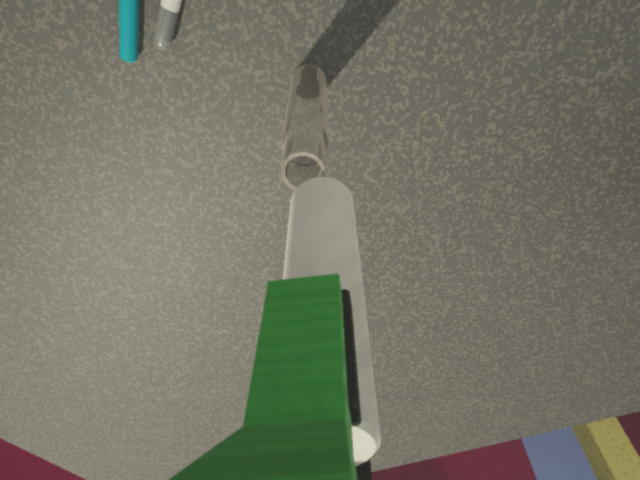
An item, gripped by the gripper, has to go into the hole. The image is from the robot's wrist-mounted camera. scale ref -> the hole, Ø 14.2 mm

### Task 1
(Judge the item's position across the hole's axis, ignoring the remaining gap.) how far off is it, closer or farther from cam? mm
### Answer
closer, 5.2 mm
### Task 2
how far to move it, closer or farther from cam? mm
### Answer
farther, 5.2 mm
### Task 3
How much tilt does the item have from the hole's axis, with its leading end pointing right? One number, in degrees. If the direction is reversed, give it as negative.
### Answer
0
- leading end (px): (321, 172)
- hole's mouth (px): (303, 172)
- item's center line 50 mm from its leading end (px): (322, 264)
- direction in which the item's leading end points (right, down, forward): [0.00, -0.62, 0.79]
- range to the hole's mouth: 16.3 cm
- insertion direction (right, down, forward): [0.00, -0.62, 0.79]
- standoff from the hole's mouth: 9.0 mm
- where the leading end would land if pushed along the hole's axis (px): (321, 161)
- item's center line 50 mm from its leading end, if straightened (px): (322, 264)
